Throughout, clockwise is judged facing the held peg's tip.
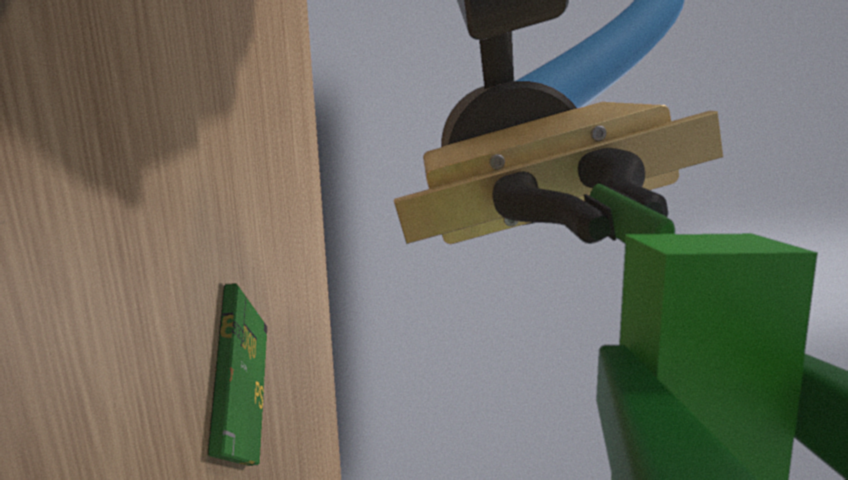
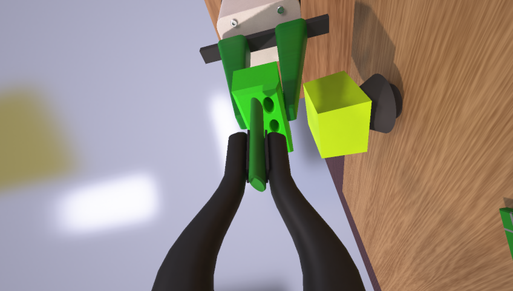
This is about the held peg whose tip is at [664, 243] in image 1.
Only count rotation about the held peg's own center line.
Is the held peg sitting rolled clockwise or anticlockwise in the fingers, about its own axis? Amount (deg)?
Clockwise, 22°
